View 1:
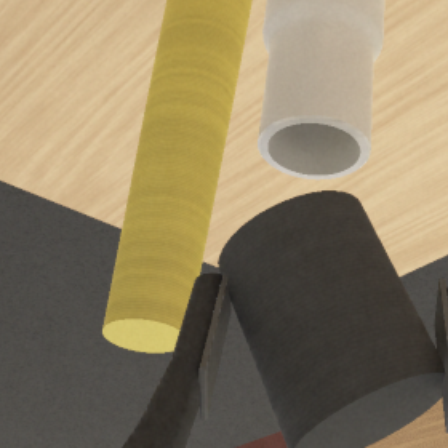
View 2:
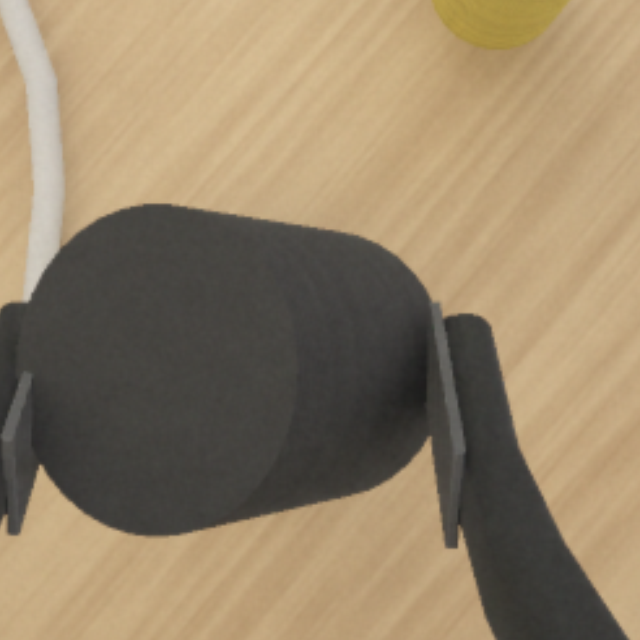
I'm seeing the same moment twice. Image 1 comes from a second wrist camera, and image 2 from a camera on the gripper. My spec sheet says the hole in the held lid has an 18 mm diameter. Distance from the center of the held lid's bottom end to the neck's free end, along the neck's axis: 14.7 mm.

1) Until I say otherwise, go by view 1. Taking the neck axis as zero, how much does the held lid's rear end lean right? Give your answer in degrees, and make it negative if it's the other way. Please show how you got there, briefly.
Leading end at (291, 236)
20 mm back along its center line: (348, 363)
If it were straight, that would be at (278, 375)
The difference has a component of 68.9 px right
At about 7.72 px/mm, that's 68.9 / 7.72 = 8.9 mm
Its rear end leans asin(8.9 / 20) = 26° that way, so its leading end points left
Answer: 26
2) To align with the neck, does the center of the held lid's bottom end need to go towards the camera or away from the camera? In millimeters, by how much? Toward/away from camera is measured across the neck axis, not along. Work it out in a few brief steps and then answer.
Leading end at (291, 236), neck at (314, 150)
Gap along the axis ≈ 14.7 mm
Pushed straight on, it lands at (299, 151)
Its miss has a component of 2.1 px away from the camera
Scale that way ≈ 3.65 px/mm
Offset = 2.1 / 3.65 = 0.6 mm
Answer: 0.6 mm towards
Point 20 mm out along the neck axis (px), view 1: (304, 270)
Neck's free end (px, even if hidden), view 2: (296, 361)
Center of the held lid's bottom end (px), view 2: (324, 363)
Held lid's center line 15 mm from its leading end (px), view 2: (239, 365)
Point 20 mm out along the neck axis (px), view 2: (297, 370)
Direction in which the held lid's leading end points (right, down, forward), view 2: [0.46, 0.09, 0.88]
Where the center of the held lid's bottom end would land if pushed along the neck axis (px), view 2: (320, 357)
